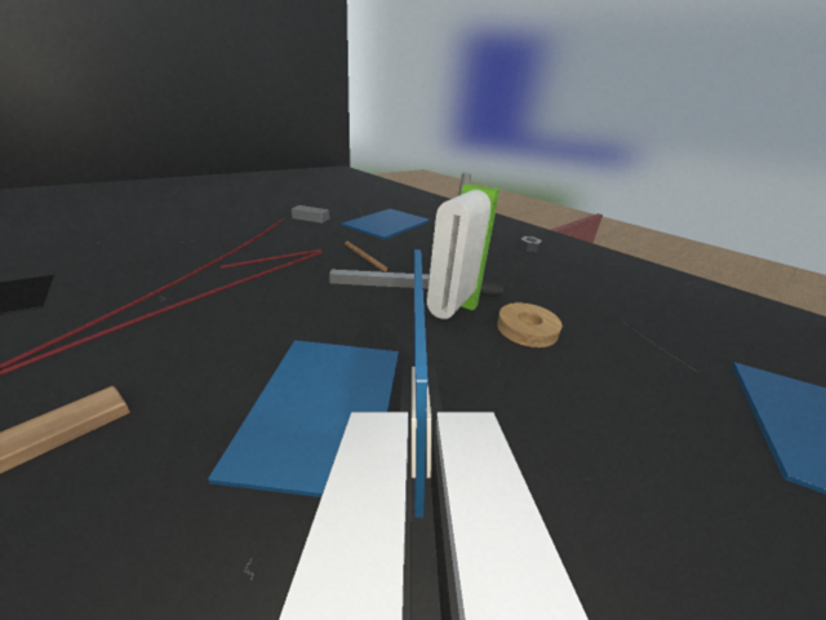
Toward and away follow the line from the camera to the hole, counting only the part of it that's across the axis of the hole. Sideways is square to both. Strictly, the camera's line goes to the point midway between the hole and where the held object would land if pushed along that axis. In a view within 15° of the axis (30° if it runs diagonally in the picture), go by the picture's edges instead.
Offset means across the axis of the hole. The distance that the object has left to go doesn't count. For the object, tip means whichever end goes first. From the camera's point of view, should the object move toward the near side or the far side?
Toward the near side.
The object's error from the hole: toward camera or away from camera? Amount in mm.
Away from camera, 3.7 mm.
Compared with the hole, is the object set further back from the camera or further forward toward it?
Further back
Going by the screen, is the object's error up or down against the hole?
The error is down on the screen.
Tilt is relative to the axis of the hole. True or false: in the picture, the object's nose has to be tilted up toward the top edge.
False
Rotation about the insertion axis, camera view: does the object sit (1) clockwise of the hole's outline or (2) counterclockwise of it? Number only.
2
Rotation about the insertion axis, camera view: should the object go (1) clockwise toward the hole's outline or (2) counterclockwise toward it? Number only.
1
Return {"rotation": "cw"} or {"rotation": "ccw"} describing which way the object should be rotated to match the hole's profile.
{"rotation": "cw"}
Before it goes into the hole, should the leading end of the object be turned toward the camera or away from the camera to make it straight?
toward
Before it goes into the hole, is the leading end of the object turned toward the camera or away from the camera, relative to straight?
away
